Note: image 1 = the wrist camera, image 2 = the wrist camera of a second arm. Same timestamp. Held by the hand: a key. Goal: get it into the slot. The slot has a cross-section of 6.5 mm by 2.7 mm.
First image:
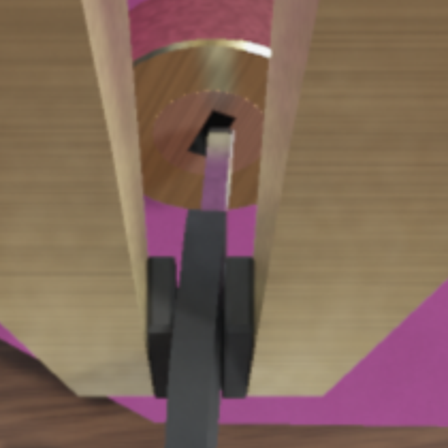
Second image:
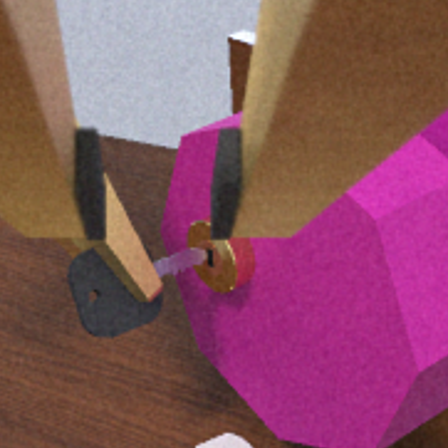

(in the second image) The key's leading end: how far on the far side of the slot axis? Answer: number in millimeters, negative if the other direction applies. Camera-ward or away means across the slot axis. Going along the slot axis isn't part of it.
-1
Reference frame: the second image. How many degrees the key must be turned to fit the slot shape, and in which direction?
24° clockwise
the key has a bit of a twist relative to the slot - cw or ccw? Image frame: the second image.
ccw
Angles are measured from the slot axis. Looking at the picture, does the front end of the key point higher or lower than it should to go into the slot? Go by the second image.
lower
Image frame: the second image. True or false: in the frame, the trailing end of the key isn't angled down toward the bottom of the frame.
True
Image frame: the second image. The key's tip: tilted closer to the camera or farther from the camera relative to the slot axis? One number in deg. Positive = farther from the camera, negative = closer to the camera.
-3
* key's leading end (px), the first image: x=222, y=135
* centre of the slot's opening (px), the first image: x=211, y=134
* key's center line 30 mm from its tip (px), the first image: x=199, y=373
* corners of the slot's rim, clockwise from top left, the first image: x=212, y=109, x=237, y=117, x=210, y=158, x=186, y=150
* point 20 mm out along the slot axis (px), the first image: x=211, y=290
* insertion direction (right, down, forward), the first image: [0.00, -0.87, 0.49]
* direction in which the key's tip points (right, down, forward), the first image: [0.08, -0.84, 0.53]
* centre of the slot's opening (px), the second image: x=210, y=257
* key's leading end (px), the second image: x=204, y=253
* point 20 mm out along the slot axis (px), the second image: x=159, y=281
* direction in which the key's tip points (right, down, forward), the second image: [0.84, -0.34, 0.42]
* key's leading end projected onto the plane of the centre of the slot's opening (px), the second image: x=210, y=251
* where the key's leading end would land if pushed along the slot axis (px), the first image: x=221, y=118
